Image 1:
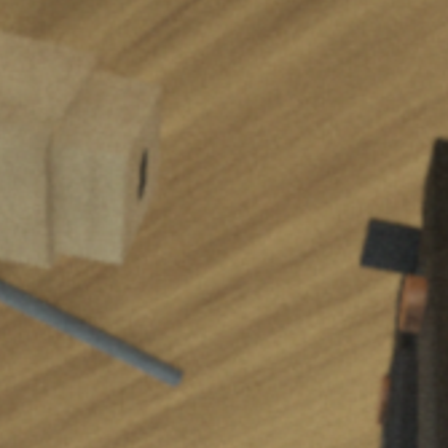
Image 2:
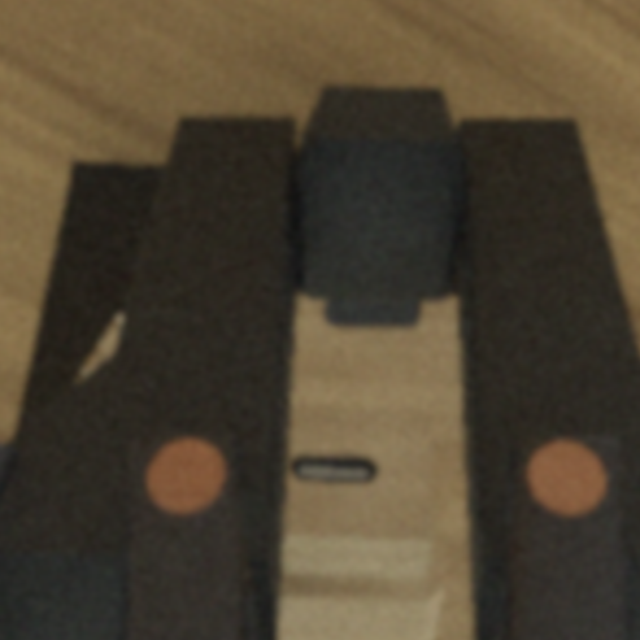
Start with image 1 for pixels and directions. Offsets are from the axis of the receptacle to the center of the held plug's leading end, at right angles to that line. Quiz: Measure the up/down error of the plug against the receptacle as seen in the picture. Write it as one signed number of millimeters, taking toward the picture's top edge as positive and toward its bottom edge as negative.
-2.3 mm
